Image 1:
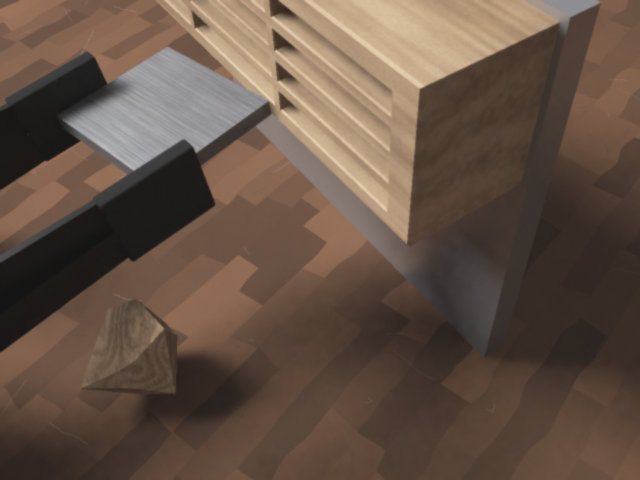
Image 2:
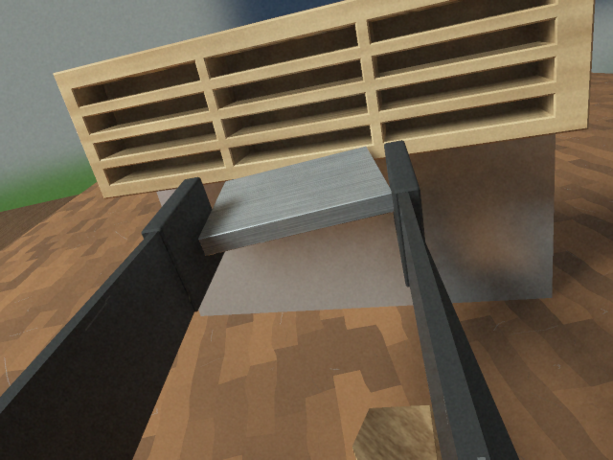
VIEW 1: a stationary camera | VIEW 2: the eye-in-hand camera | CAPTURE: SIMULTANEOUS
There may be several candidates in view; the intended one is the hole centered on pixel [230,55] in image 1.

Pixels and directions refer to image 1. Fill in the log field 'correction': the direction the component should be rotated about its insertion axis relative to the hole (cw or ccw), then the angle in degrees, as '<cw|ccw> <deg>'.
cw 2.4
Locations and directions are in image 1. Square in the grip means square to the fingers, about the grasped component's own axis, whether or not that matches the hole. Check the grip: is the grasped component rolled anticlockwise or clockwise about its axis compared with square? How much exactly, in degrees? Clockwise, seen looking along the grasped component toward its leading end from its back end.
2.0° anticlockwise
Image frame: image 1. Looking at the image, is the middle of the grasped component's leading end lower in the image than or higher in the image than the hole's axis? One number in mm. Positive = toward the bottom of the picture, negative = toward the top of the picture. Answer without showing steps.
5
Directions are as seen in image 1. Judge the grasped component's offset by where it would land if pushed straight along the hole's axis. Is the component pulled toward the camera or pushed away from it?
pushed
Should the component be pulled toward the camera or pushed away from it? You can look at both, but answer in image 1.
pulled
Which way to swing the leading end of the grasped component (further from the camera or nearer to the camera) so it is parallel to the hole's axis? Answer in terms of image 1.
Nearer
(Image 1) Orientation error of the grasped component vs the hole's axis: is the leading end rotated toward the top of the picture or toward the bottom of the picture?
Up
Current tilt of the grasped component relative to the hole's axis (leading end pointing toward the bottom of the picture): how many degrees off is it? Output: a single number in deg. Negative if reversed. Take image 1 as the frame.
-9.6
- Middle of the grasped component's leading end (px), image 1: (217, 78)
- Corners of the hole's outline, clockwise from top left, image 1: (192, 11), (272, 86), (273, 103), (195, 28)
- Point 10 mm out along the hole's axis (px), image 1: (204, 65)
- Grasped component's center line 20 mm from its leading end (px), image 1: (173, 108)
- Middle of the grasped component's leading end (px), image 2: (296, 170)
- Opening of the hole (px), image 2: (298, 146)
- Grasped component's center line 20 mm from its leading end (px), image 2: (296, 189)
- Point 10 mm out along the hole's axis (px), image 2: (292, 153)
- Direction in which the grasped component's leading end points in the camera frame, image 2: [-0.02, -0.43, 0.90]
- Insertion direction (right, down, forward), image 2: [0.20, -0.42, 0.89]
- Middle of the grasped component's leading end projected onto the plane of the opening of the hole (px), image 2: (300, 166)
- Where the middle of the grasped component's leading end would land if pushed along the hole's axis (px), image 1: (232, 72)
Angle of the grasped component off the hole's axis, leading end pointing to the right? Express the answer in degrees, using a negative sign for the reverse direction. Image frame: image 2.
-12.7
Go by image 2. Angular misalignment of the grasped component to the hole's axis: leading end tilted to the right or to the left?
Left
